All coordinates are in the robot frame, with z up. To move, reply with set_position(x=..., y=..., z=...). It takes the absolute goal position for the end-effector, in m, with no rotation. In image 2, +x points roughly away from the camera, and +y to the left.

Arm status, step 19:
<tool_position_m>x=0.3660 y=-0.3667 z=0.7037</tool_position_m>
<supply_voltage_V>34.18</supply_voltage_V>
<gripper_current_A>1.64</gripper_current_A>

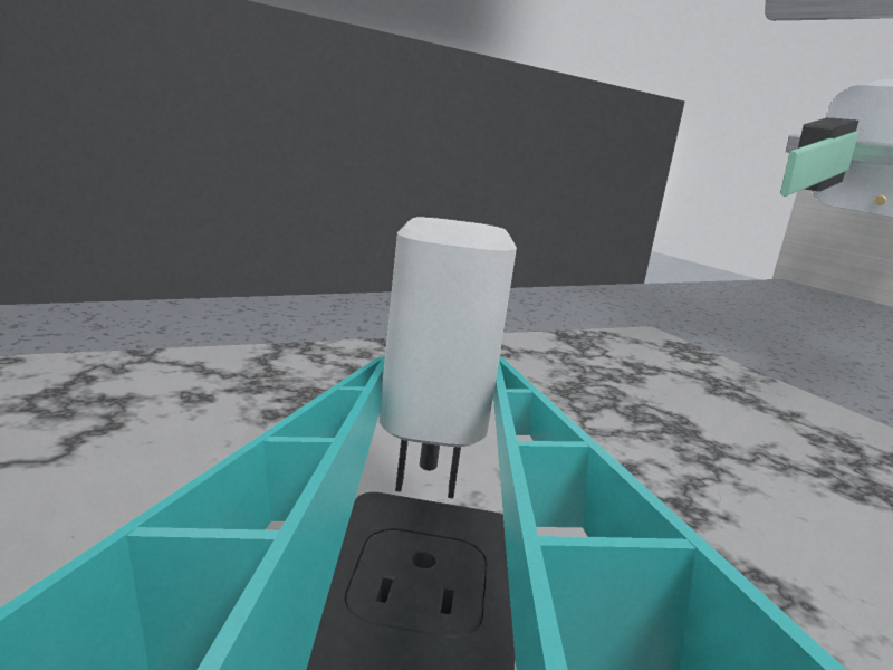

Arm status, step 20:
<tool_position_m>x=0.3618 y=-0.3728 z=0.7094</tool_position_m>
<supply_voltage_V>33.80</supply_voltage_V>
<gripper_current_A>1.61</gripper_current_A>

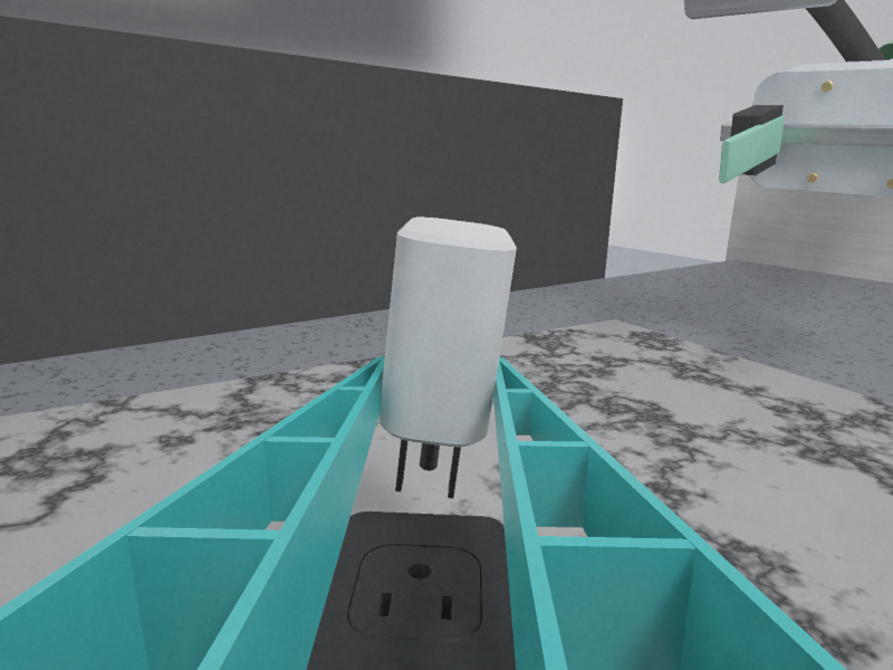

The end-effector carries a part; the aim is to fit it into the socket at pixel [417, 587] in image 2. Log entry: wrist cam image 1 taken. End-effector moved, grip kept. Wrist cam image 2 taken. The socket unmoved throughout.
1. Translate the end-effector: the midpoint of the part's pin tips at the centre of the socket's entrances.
set_position(x=0.3345, y=-0.3696, z=0.6989)
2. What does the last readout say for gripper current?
1.61 A
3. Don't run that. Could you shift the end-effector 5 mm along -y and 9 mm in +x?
set_position(x=0.3708, y=-0.3778, z=0.7094)
